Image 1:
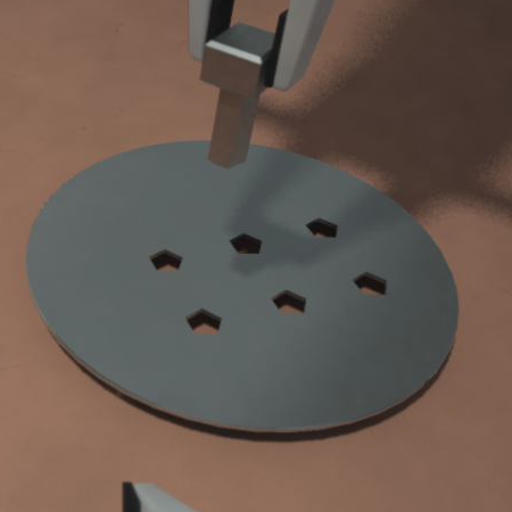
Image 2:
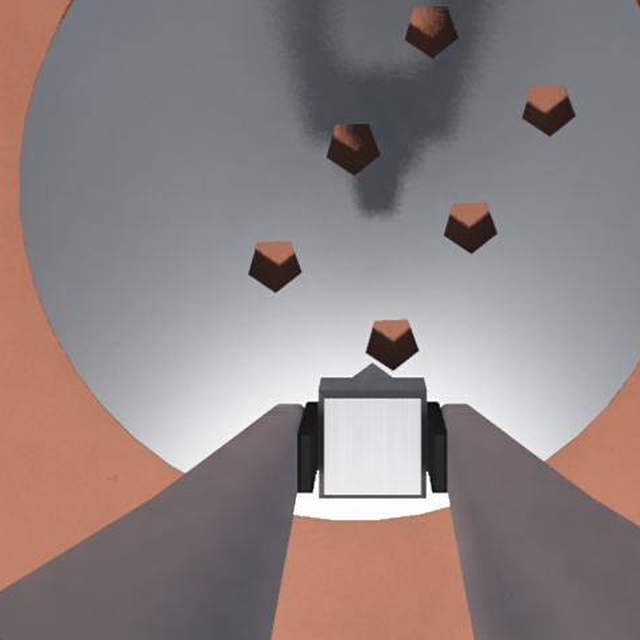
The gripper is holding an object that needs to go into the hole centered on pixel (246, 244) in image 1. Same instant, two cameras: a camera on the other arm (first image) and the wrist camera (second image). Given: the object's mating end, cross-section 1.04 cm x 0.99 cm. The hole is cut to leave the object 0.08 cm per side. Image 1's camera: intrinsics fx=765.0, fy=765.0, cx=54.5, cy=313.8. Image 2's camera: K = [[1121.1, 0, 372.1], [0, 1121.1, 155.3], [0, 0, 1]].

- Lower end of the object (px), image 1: [225, 159]
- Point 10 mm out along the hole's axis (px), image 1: [251, 222]
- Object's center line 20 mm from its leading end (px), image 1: [238, 93]
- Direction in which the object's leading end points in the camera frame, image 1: [-0.01, 0.70, 0.71]
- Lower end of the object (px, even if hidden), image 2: [372, 393]
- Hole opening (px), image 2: [353, 147]
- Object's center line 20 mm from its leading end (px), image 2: [372, 421]
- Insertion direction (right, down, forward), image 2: [0.00, 0.00, 1.00]
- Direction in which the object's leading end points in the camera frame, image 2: [0.00, 0.00, 1.00]
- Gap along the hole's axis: 60.5 mm
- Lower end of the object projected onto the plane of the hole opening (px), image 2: [372, 336]
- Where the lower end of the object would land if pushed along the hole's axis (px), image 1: [195, 313]
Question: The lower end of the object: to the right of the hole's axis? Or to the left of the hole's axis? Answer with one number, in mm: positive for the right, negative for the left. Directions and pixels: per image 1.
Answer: -11.9
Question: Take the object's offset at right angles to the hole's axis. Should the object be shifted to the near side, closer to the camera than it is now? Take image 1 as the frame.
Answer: No
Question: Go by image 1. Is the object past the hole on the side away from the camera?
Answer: No
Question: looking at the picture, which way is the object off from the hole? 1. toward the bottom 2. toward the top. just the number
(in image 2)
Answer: 1
